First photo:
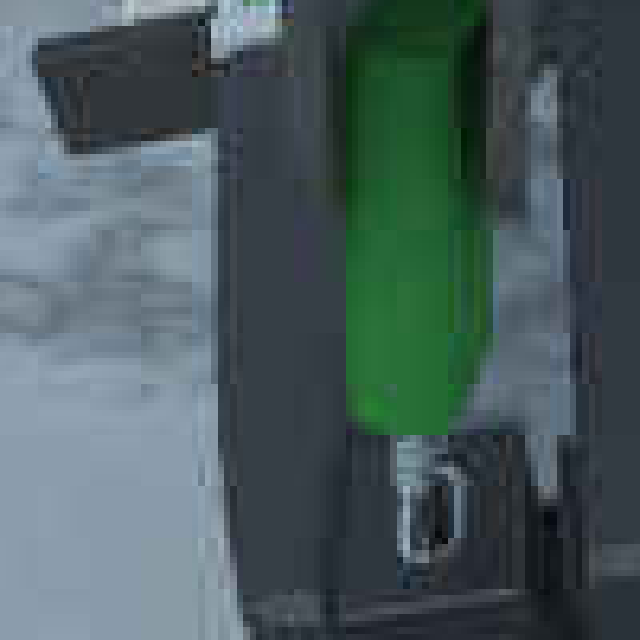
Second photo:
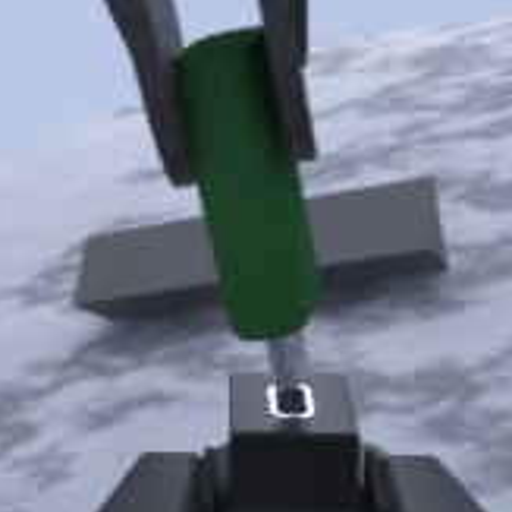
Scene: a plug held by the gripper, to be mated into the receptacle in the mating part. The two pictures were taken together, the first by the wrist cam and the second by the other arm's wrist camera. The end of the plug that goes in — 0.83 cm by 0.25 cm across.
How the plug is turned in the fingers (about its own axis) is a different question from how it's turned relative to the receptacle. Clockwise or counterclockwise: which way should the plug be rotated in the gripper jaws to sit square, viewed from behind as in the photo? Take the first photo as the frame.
Counterclockwise
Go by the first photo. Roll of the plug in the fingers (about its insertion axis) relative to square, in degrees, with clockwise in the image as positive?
11°
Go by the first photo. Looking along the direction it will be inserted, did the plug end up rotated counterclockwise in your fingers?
No
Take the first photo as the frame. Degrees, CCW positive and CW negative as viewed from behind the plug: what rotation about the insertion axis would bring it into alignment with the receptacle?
13°
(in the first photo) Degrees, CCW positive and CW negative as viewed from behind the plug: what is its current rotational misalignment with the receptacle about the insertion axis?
-13°
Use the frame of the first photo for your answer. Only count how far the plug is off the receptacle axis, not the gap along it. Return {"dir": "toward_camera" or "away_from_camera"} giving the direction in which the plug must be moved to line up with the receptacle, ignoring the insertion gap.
{"dir": "toward_camera"}
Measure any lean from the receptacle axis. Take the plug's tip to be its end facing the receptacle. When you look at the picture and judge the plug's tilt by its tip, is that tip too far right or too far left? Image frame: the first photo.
The tip is too far left.
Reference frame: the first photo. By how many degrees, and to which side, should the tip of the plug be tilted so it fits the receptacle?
14° to the right
